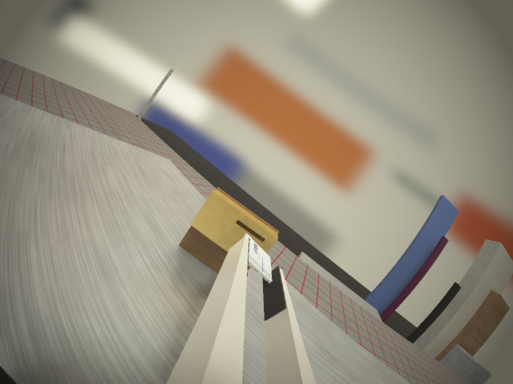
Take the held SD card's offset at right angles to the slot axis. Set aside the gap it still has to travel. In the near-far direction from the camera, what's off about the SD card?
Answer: It's too far from the camera.
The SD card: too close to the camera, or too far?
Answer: Too far
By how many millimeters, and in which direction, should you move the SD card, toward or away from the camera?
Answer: 4.8 mm toward the camera
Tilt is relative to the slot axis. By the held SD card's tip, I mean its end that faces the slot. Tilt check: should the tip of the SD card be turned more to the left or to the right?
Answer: right
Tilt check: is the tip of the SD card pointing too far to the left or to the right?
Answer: left
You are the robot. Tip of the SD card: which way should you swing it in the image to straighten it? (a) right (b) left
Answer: a
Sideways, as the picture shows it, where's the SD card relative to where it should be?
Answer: Too far right
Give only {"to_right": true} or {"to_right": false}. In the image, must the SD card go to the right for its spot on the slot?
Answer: {"to_right": false}
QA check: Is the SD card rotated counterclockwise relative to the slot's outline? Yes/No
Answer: No
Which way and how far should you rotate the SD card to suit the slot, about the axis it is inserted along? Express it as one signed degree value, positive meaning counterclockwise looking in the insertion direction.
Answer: +12°
